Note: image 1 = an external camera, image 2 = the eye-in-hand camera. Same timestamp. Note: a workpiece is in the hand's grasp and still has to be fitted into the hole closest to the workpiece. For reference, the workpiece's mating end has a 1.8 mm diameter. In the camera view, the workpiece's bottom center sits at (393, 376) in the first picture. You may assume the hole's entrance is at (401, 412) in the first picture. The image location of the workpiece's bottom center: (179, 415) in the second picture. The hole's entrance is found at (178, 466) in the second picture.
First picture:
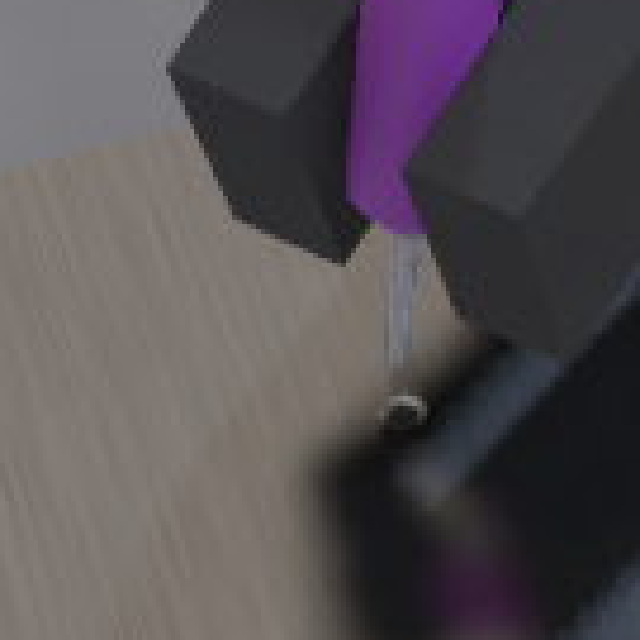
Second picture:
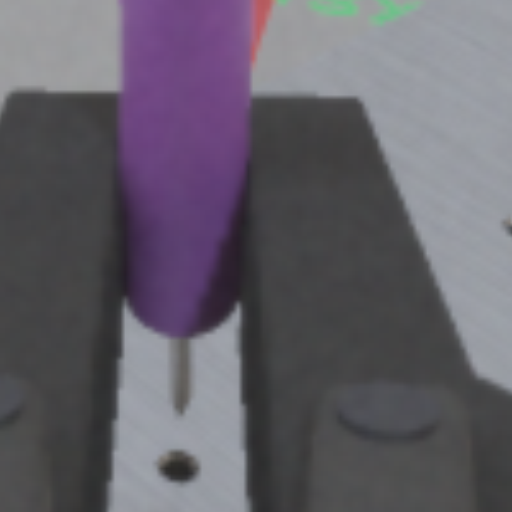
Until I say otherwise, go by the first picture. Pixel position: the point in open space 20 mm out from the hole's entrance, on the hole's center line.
(351, 203)
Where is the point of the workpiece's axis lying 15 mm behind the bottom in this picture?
(411, 192)
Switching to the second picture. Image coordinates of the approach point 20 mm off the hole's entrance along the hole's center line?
(209, 234)
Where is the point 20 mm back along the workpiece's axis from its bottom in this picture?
(182, 237)
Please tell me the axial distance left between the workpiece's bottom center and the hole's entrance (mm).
4
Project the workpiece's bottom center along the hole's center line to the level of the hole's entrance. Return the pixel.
(173, 462)
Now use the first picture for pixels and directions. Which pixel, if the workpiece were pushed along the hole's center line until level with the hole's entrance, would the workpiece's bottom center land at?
(402, 417)
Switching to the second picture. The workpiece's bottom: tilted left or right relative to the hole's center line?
Right
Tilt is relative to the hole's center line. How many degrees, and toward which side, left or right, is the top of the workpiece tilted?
4.2 degrees, left
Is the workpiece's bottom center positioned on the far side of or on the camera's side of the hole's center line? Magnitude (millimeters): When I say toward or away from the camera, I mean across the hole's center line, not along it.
0 mm
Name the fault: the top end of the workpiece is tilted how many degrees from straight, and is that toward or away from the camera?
16.8 degrees toward the camera
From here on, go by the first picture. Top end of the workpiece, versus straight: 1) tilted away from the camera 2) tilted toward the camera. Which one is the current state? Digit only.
1
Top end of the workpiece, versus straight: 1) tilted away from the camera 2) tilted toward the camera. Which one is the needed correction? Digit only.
2
